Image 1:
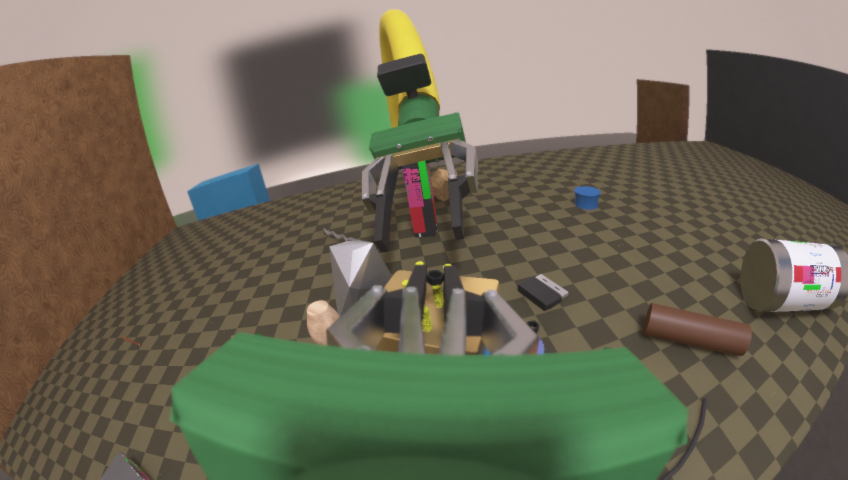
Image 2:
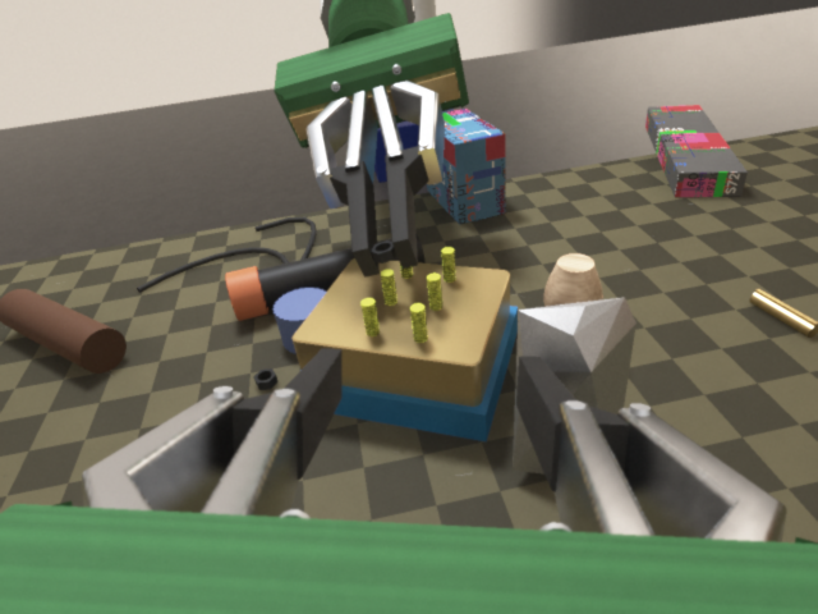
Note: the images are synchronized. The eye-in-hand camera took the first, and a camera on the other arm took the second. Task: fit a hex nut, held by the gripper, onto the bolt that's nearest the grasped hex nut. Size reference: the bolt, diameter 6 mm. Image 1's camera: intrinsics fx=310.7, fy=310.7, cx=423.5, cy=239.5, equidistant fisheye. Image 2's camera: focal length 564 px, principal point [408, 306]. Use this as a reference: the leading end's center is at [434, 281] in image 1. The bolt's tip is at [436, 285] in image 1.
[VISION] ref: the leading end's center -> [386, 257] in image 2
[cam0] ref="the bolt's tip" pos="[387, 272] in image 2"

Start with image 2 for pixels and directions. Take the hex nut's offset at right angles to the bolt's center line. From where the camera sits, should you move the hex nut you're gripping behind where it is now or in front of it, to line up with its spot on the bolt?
In front

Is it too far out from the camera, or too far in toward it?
Too far out from the camera, 3.0 mm.
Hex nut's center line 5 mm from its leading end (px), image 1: [435, 274]
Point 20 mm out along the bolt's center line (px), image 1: [432, 259]
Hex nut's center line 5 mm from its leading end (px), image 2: [383, 247]
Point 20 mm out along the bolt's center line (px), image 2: [381, 231]
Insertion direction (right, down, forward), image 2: [0.10, 0.81, 0.57]
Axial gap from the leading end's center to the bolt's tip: 5.9 mm
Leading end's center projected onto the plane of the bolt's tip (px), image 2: [387, 268]
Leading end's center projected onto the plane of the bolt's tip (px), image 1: [436, 288]

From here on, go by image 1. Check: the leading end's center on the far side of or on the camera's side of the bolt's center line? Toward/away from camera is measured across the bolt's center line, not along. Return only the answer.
Camera's side
